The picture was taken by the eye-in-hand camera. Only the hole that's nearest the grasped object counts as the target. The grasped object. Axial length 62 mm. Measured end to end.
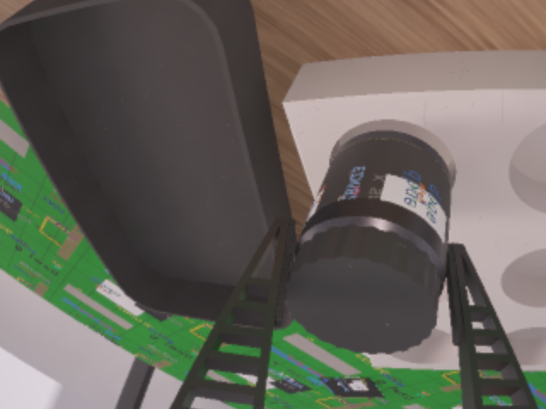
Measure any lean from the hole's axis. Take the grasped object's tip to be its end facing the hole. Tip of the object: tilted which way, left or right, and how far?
2° to the right

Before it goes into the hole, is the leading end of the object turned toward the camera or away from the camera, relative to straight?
away
